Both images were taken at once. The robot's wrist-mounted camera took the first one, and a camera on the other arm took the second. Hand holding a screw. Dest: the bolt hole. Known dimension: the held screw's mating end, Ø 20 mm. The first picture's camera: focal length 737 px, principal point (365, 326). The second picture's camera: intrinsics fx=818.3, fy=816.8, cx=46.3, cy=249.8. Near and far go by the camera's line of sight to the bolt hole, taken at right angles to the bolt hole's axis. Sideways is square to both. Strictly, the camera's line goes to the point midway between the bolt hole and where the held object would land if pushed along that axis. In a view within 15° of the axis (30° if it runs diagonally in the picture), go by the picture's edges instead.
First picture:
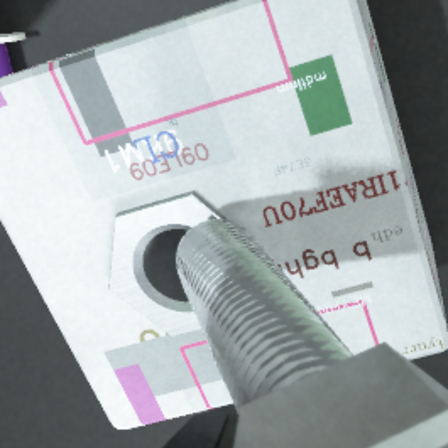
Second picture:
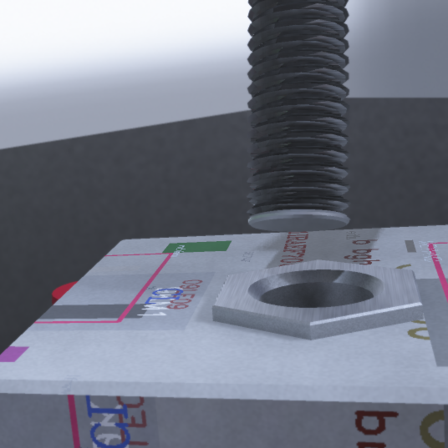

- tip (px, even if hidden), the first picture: (216, 258)
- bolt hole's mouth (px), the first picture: (180, 269)
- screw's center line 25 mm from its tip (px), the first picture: (237, 291)
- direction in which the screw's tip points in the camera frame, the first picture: [-0.35, -0.36, 0.87]
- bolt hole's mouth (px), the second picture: (314, 287)
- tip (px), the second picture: (297, 225)
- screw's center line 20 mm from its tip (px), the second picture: (297, 127)
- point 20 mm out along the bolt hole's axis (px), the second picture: (308, 181)
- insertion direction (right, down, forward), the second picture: [0.12, 0.97, 0.22]
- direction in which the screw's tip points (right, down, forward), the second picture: [-0.03, 0.99, -0.12]
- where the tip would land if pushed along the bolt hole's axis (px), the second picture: (300, 268)
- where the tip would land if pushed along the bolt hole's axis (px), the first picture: (223, 244)
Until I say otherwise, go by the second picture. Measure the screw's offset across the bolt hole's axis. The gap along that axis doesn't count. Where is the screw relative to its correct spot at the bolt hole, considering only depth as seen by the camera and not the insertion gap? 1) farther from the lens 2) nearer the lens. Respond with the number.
1
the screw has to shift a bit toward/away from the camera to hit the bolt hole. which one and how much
toward, 13.2 mm
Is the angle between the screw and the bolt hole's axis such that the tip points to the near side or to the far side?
near side
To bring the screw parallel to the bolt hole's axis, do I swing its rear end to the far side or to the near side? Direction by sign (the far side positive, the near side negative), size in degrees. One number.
-22
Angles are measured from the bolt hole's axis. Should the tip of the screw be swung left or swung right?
It should be swung right.
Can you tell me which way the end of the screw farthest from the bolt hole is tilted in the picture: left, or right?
Right
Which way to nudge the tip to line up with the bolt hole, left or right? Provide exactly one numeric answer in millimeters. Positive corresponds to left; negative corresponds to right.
-2.4
